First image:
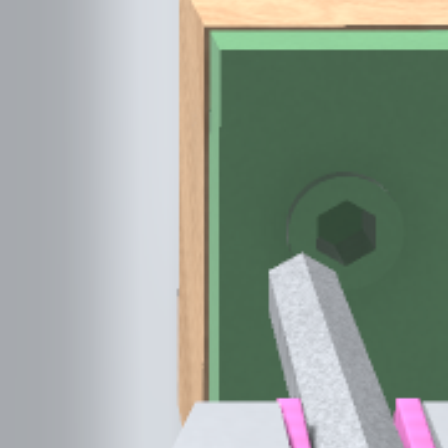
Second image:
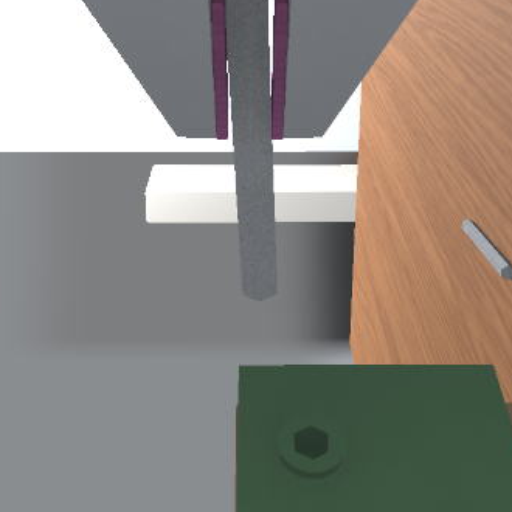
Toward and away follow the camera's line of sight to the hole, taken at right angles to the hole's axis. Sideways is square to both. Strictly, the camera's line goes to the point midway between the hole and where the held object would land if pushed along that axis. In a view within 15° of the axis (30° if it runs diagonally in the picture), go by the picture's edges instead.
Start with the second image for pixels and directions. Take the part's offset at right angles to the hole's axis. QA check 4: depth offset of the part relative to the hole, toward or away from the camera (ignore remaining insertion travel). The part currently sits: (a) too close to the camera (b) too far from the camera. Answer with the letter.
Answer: b

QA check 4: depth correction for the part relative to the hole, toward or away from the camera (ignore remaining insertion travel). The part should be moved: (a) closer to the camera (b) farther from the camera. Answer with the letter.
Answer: a

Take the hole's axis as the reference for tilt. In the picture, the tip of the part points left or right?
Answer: right

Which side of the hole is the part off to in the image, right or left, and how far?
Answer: Left, 8.7 mm

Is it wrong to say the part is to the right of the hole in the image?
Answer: Yes
